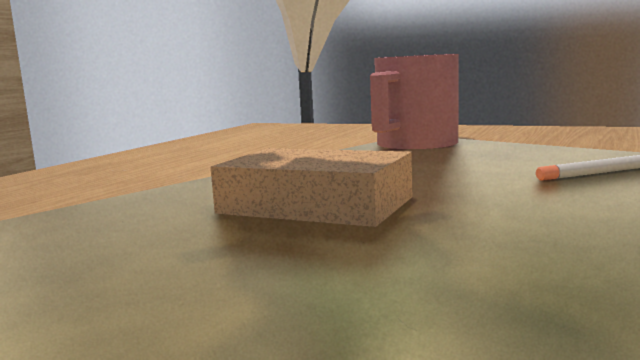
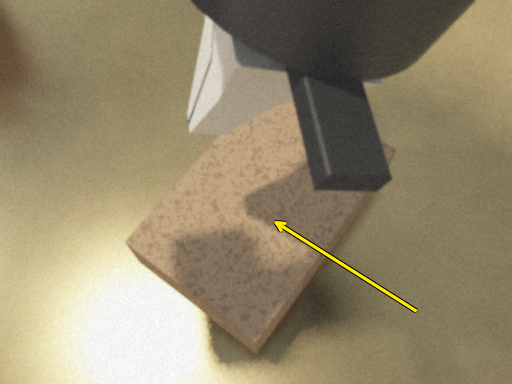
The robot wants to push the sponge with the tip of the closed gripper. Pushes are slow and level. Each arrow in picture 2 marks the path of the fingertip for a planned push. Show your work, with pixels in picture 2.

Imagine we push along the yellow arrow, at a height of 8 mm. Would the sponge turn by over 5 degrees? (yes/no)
Center of mass: (265, 207)
Path: (415, 310) to (276, 222)
Looking along the push, its line passes 1 mm left of the center of mass.
That leaves almost no lever to turn it.
Answer: no
